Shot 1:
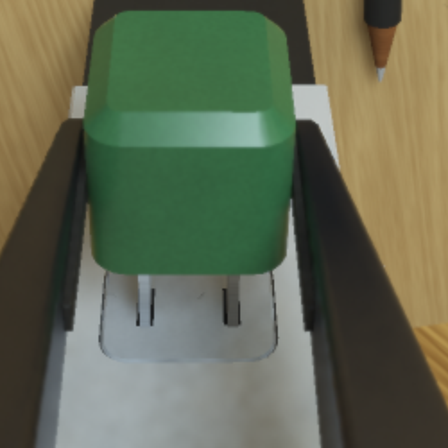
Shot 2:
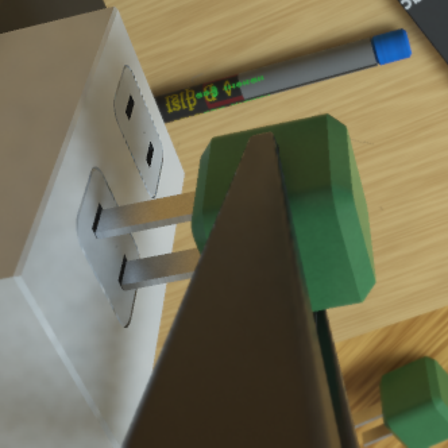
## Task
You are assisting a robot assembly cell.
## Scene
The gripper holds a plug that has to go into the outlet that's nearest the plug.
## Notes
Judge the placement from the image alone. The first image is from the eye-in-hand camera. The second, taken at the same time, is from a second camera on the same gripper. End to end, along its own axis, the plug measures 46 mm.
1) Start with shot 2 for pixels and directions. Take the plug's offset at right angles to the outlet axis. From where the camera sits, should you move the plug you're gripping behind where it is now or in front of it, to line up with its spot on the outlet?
Behind
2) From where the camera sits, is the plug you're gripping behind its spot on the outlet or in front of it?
In front
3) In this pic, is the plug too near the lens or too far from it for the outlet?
Too near
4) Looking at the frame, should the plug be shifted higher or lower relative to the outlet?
Higher
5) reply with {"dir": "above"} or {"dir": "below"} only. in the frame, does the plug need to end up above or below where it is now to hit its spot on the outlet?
{"dir": "above"}
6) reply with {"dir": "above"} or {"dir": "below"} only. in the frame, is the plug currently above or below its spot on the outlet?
{"dir": "below"}
